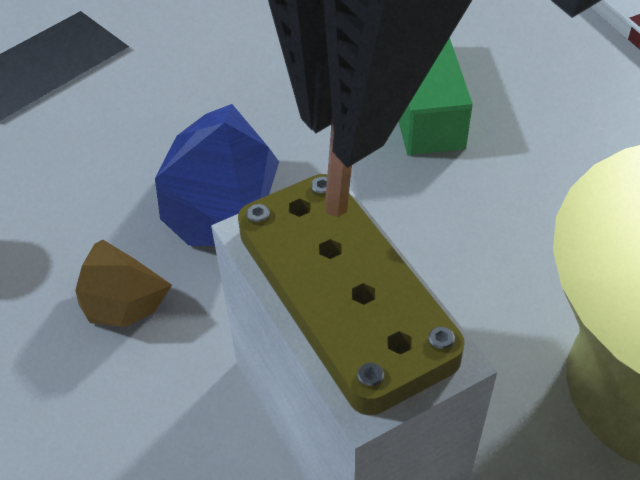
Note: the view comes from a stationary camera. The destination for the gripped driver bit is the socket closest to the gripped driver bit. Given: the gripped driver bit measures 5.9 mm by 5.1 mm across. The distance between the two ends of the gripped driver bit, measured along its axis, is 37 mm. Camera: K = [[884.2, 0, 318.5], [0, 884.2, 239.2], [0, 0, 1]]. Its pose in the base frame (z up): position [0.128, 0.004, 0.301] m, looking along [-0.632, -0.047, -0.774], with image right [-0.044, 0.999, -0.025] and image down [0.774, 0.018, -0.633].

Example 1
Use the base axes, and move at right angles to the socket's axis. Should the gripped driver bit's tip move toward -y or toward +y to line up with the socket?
-y

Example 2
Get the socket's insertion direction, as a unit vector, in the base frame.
[0.00, 0.00, -1.00]

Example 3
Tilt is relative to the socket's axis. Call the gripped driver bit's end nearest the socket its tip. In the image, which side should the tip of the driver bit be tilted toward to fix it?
Right

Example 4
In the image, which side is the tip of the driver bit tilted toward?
Left

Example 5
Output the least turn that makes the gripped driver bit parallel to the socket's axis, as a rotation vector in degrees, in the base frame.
[4, 0, 0]

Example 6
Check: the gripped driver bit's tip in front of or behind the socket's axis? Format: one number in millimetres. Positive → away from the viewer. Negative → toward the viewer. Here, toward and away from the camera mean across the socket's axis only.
1.0

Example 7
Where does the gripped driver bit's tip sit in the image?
(335, 209)

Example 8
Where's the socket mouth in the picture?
(330, 249)

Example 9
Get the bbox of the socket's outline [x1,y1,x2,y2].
[318, 239, 341, 258]

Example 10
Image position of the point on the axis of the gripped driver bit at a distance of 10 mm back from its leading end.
(338, 182)

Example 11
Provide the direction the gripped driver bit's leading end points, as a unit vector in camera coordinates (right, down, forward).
[-0.05, 0.63, 0.78]

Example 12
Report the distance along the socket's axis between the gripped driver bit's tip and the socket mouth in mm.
14.4 mm

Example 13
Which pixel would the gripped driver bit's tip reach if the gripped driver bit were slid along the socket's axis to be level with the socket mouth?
(336, 245)

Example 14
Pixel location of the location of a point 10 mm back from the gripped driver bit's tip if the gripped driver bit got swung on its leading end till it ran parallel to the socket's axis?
(335, 181)

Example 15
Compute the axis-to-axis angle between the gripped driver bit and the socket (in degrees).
4

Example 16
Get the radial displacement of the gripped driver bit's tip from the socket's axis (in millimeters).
1.9
